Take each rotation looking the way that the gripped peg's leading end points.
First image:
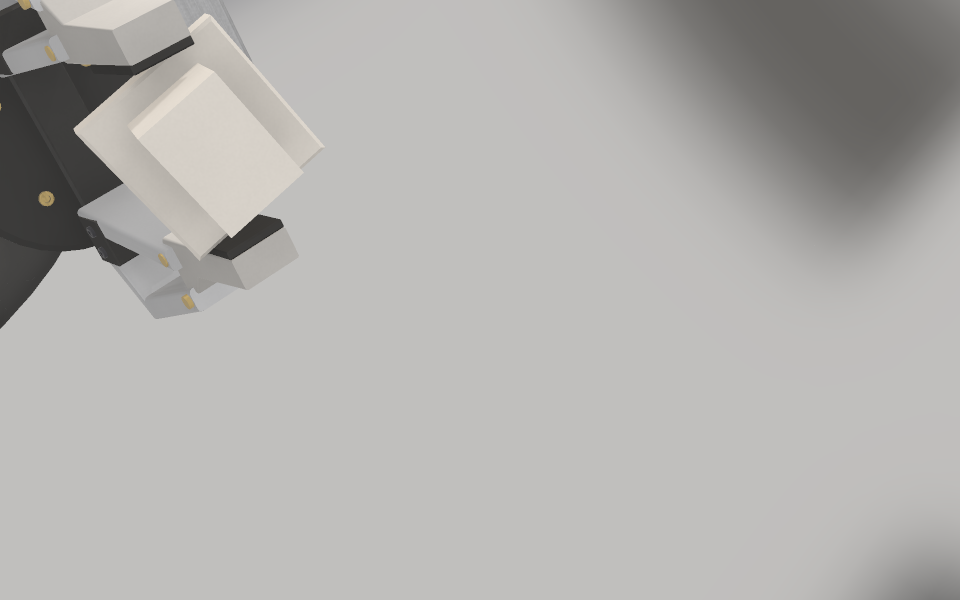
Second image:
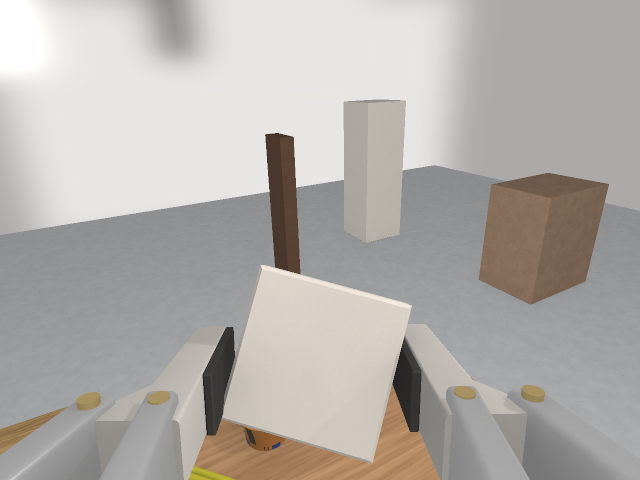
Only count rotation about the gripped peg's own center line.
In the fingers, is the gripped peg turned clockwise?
Yes
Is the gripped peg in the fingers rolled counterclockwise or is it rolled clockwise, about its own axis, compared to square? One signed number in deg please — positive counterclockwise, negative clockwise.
-16
